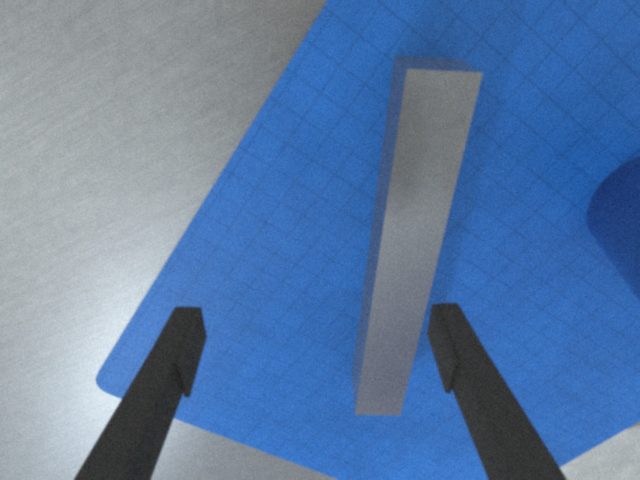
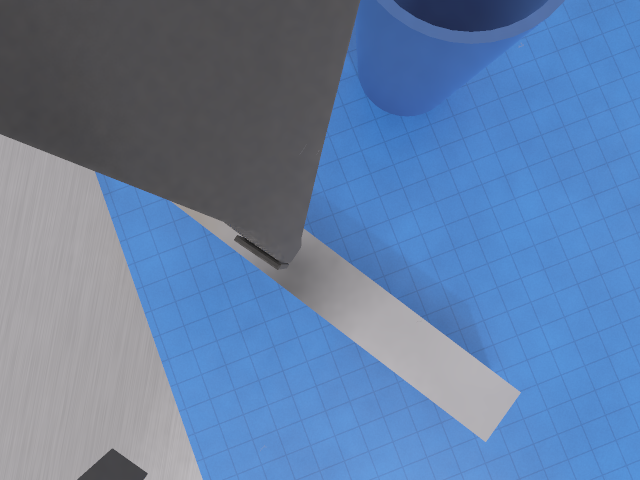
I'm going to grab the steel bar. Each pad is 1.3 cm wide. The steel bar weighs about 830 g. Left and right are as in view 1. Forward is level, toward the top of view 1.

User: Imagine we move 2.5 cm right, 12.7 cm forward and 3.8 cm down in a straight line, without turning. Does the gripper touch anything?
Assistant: No
